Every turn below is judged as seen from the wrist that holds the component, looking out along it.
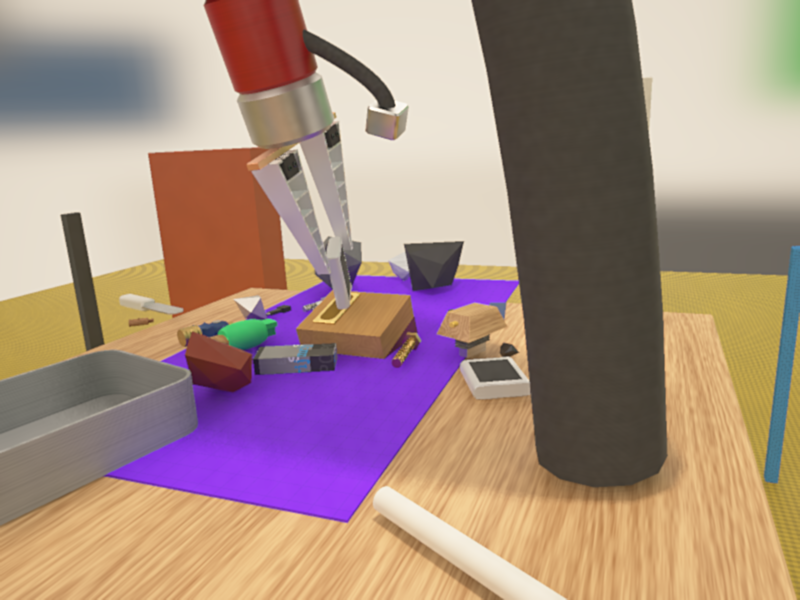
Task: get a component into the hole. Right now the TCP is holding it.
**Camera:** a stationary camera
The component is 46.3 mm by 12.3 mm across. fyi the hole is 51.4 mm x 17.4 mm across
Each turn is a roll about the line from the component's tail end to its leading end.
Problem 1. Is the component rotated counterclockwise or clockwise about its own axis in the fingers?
counterclockwise
